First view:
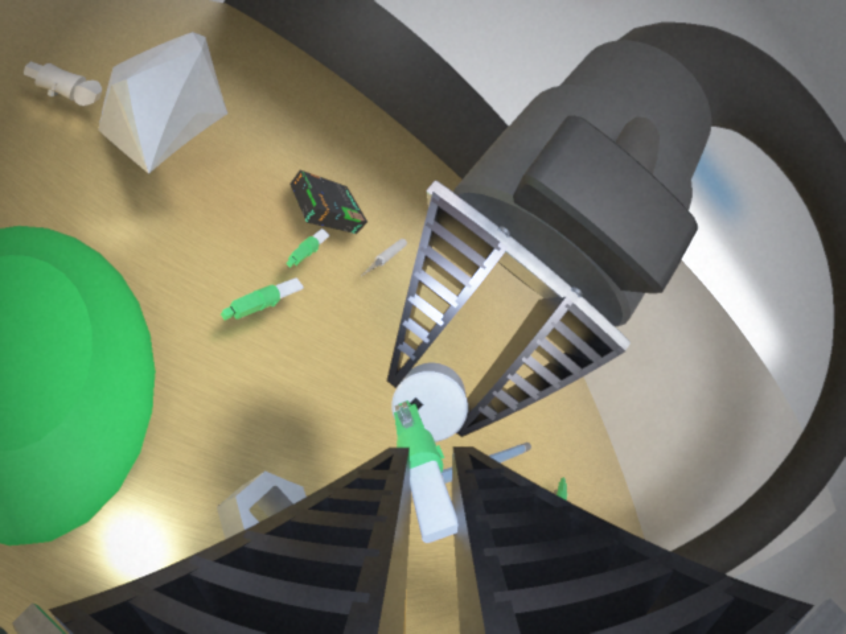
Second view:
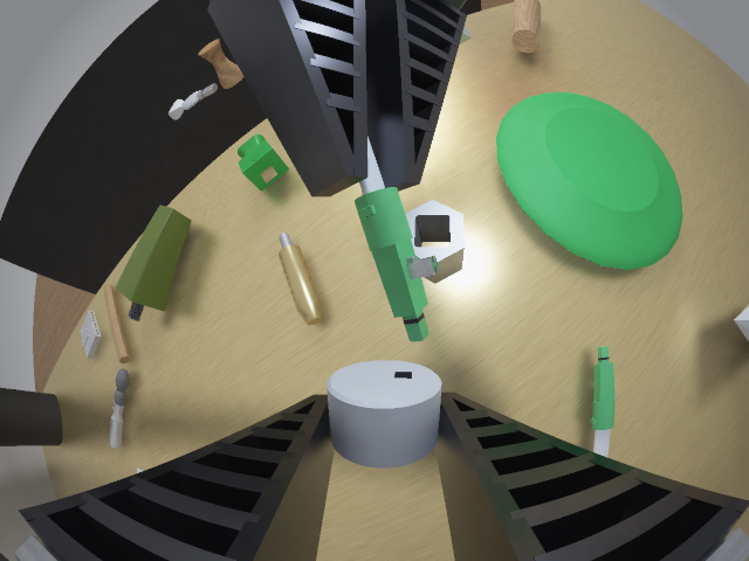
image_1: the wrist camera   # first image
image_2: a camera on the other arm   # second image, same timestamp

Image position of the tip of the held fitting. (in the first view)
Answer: (404, 405)
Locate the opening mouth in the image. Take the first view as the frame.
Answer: (415, 404)
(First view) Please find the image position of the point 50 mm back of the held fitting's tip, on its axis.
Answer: (437, 519)
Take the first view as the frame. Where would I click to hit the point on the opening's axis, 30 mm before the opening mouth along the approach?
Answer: (403, 441)
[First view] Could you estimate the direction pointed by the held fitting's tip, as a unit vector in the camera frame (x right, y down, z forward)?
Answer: [-0.17, -0.20, 0.96]
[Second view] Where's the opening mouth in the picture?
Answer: (403, 374)
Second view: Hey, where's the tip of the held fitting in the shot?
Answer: (419, 338)
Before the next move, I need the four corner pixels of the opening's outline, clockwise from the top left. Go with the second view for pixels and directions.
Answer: (395, 371), (411, 372), (410, 378), (394, 377)
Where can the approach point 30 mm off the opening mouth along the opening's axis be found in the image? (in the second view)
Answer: (402, 244)
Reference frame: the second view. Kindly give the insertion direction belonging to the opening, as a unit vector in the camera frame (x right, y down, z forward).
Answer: [0.02, 1.00, 0.07]
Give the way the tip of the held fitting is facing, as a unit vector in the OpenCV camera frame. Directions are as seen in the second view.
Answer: [0.30, 0.95, 0.11]
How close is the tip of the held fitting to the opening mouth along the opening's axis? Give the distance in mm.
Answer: 9 mm
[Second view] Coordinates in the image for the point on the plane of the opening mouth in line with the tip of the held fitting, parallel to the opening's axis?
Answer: (419, 375)
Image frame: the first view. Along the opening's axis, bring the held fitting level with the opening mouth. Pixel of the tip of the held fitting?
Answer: (408, 397)
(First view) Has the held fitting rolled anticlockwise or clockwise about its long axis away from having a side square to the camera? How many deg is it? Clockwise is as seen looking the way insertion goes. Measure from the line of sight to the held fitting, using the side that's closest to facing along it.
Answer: Unclear from this view: somewhere between 15° clockwise and 18° anticlockwise. I'd look again from closer, or from another side.
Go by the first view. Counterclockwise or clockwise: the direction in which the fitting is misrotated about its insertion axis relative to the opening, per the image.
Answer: clockwise
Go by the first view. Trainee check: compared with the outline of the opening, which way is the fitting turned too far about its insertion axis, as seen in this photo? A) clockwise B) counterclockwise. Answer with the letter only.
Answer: A
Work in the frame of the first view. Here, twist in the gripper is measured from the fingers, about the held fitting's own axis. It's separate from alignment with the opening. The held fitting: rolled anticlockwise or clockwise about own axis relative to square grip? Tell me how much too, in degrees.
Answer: Unclear from this view: somewhere between 2° clockwise and 31° anticlockwise. A closer look or another angle would help.
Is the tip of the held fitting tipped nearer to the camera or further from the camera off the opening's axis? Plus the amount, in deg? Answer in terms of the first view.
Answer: Nearer, 3°
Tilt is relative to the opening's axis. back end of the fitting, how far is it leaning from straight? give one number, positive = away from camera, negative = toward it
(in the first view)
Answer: +3°
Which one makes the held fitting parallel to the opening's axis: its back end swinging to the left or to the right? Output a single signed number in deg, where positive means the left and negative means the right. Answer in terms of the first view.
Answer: 16
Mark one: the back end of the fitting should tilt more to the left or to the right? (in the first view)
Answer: left
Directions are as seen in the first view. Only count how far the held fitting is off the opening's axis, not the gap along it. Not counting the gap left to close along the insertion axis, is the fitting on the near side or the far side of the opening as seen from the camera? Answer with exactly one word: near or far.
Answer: near
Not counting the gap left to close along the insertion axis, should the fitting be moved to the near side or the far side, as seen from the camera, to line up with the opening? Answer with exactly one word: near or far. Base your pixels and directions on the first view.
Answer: far
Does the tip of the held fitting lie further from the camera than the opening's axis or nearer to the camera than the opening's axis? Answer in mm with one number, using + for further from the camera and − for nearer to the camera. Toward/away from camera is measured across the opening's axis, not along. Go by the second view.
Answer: 0
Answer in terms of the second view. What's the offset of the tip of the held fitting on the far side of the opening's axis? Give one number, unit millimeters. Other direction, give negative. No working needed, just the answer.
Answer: 0
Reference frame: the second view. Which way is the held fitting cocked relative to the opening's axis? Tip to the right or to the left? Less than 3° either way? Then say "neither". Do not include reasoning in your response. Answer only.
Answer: Right
